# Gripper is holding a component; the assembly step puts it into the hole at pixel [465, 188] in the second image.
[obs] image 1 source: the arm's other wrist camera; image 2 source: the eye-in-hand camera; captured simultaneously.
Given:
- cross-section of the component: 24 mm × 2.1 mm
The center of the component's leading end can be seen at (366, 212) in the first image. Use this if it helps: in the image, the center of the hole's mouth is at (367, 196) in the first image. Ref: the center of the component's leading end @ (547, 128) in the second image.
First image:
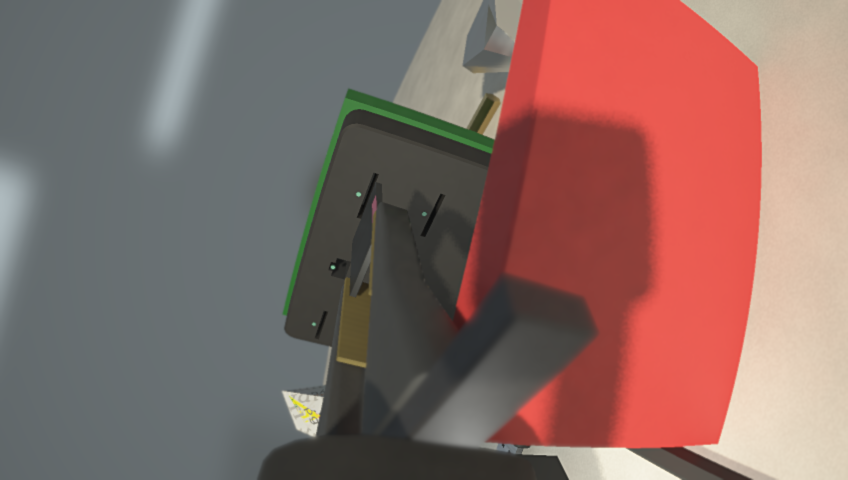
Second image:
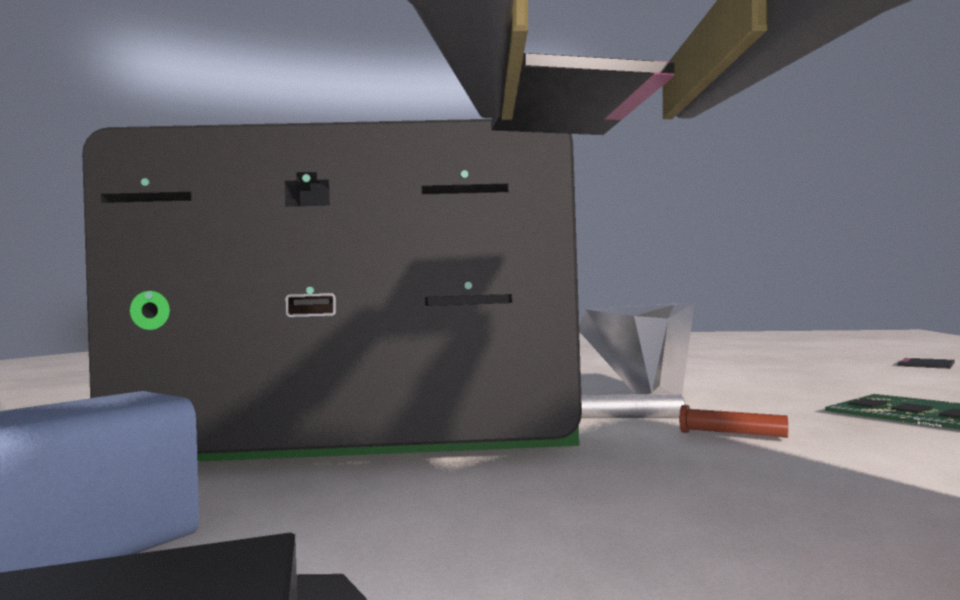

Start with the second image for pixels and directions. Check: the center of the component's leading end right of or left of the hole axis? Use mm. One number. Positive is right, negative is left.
17.0

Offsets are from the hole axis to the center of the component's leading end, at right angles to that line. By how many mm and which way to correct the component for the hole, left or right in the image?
17.0 mm left

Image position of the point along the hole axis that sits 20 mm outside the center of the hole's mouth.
(465, 172)

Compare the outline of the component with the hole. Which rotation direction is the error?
Clockwise

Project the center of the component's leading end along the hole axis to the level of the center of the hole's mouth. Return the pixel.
(525, 172)

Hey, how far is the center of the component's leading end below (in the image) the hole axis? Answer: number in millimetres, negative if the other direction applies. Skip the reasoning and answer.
-4.7

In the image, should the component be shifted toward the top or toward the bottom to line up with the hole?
Toward the bottom

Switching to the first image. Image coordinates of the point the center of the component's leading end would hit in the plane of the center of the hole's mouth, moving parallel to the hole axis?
(370, 160)

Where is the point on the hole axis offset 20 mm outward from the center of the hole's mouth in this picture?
(365, 221)

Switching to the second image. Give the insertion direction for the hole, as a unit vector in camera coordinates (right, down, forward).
[-0.03, 0.00, 1.00]

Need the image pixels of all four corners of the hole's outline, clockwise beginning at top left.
(421, 185), (508, 183), (508, 192), (421, 194)

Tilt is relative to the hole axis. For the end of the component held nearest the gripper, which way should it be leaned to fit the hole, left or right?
left

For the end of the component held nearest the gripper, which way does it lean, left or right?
right

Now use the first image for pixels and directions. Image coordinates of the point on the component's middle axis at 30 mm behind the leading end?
(365, 261)

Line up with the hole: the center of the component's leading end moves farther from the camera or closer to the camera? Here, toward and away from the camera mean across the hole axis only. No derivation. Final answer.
farther

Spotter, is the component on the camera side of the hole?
Yes
